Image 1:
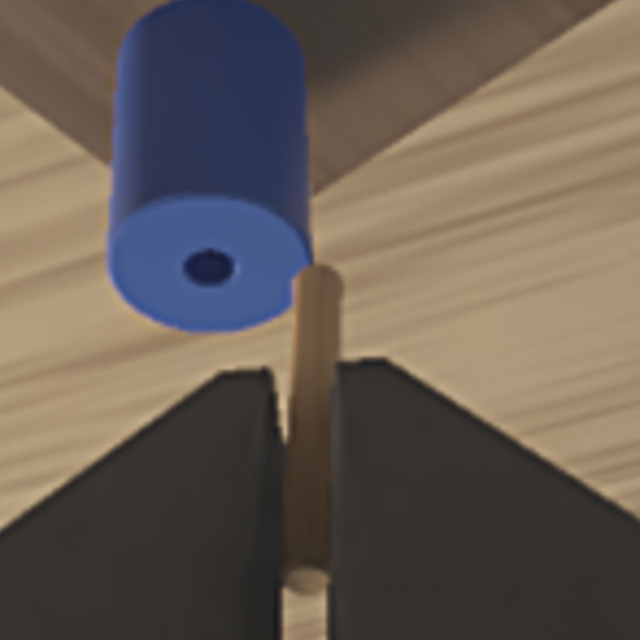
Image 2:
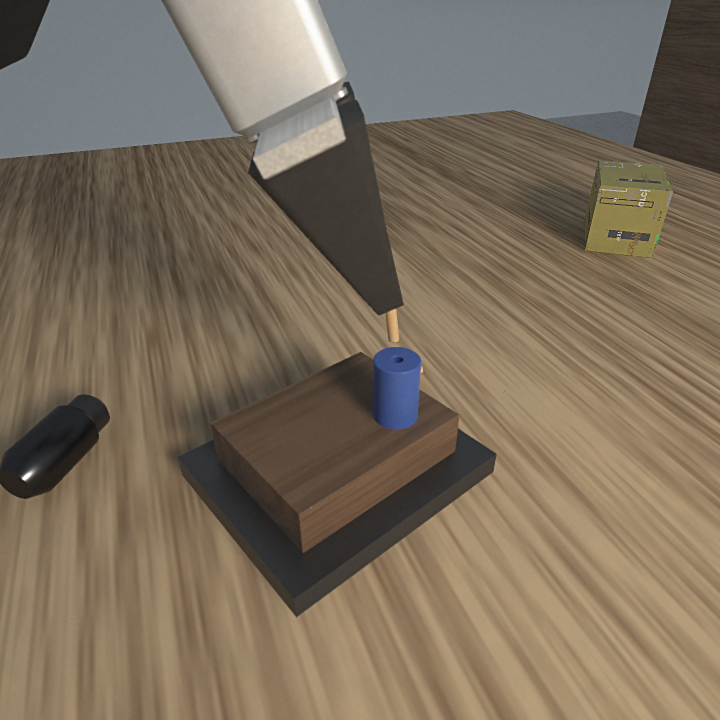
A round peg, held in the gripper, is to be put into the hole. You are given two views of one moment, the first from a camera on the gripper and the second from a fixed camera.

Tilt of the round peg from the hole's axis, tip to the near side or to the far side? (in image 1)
far side
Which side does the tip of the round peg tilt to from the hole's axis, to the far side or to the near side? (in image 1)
far side
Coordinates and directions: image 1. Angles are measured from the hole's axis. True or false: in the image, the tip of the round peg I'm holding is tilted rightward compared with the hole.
True
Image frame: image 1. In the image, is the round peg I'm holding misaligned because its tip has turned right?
Yes
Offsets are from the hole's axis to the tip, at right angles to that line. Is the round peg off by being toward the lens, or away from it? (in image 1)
Toward the lens, 1.0 mm.
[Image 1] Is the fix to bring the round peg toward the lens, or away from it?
Away from the lens, 1.0 mm.
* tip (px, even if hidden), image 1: (319, 279)
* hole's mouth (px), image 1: (210, 268)
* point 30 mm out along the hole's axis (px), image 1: (208, 562)
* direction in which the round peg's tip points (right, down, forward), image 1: [-0.03, -0.69, 0.73]
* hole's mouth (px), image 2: (397, 359)
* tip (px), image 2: (393, 340)
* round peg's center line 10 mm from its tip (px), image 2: (391, 318)
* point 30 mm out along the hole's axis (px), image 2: (400, 284)
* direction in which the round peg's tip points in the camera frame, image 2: [0.13, 0.78, 0.61]
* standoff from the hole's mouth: 2.3 mm
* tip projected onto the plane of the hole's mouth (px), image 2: (393, 345)
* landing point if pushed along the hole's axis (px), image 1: (318, 259)
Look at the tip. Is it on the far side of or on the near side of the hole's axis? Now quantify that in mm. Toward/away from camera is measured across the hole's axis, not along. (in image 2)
far side, 9.1 mm
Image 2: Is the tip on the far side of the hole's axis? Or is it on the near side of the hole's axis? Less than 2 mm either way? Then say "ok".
far side
